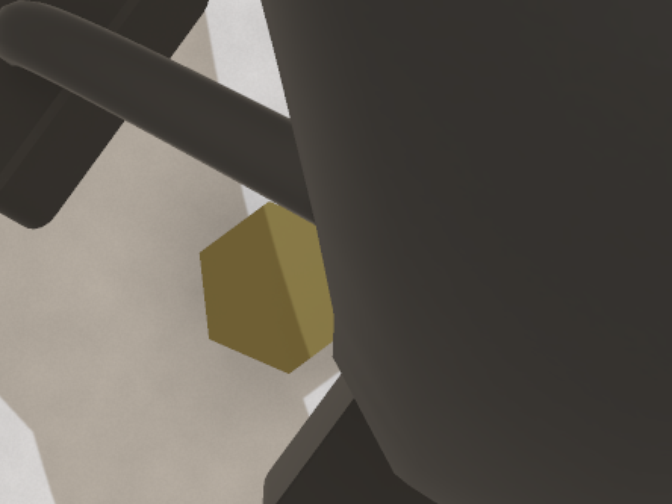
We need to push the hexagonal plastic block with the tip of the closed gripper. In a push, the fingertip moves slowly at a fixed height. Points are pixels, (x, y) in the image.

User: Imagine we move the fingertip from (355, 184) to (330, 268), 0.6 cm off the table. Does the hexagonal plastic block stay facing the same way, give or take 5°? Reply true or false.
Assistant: false
